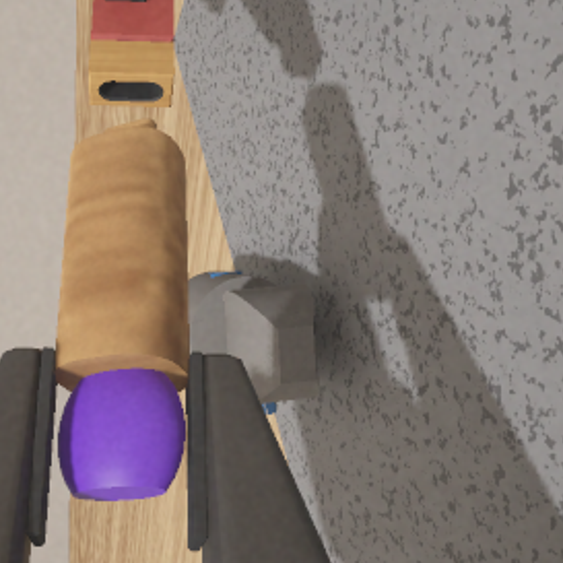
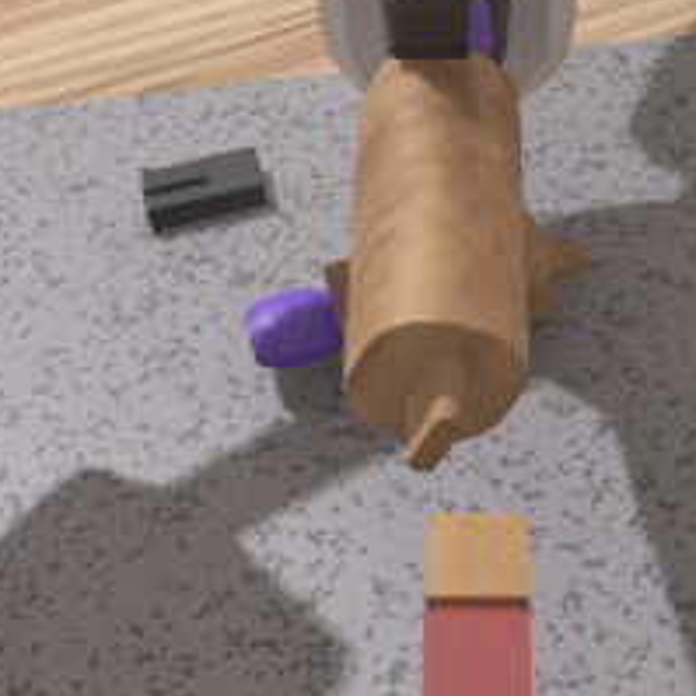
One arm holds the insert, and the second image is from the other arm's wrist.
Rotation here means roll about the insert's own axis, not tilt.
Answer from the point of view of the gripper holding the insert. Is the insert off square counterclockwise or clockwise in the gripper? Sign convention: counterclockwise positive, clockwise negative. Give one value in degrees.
25
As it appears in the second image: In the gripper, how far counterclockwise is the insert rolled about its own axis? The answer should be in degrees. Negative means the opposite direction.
-25
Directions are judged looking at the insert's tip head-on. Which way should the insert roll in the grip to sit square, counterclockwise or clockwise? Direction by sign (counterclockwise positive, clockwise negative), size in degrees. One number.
25
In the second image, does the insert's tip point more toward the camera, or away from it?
toward
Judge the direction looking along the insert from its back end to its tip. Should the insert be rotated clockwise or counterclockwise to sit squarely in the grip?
clockwise
